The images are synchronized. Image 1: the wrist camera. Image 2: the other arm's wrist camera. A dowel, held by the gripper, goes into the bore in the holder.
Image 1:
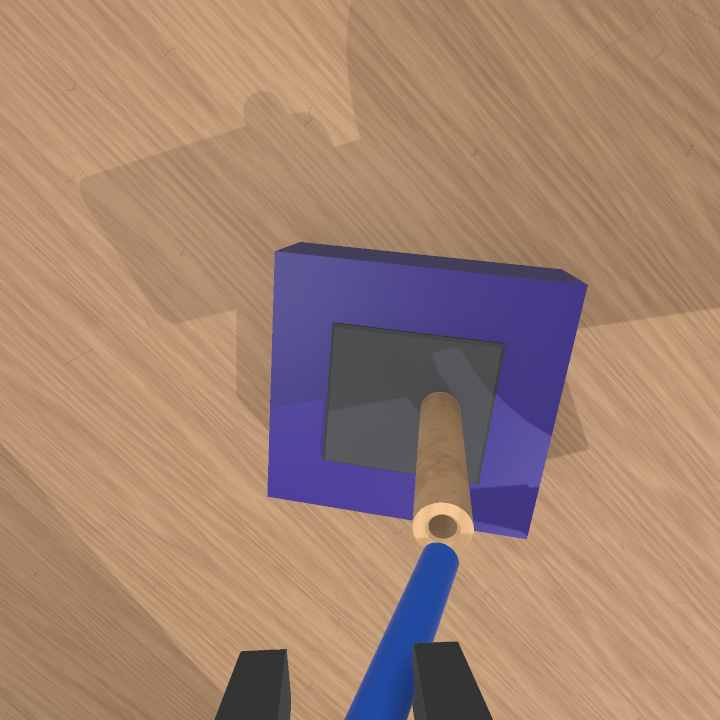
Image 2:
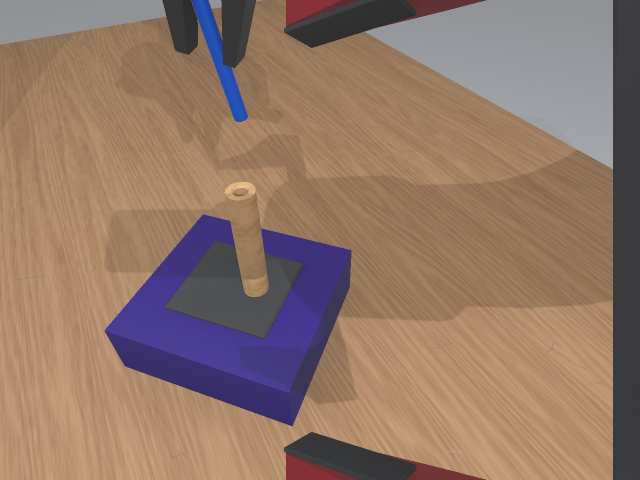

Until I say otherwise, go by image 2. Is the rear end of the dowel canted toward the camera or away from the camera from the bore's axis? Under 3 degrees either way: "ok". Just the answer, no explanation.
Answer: Away
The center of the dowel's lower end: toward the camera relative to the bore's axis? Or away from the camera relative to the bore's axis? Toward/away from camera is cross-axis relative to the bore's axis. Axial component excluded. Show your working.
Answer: Image 2: tip at (241, 119), bore at (240, 190)
Image 1: tip at (441, 556), bore at (442, 528)
Let g be the gap along the axis, d the offset away from image 2's camera, and s the offset to the right in image 2
s ≈ 4.4 mm
In image 2 it looks 24.6 mm out along the axis: 0.81 g + 0.59 d - 0.01 s = 24.6
In image 1 it looks 3.7 mm out along the axis: 0.6 g - 0.74 d - 0.31 s = 3.7
Solving: g = 22.3 mm, d = 11.2 mm
=> Away
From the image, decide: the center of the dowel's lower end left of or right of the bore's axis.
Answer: Right
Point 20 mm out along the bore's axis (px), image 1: (444, 613)
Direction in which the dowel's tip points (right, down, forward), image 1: [0.38, -0.23, 0.89]
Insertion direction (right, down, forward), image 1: [0.15, -0.31, 0.94]
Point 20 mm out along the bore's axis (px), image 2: (232, 143)
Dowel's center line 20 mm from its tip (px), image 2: (221, 62)
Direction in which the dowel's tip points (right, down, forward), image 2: [0.23, 0.79, 0.57]
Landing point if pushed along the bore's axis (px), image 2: (249, 172)
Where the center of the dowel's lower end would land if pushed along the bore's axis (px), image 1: (439, 471)
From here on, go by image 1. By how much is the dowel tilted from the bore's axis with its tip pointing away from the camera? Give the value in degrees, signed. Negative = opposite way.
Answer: 5
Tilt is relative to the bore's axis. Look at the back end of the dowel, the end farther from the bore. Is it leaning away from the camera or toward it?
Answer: Toward it
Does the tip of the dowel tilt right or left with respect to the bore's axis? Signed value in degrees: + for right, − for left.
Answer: 14
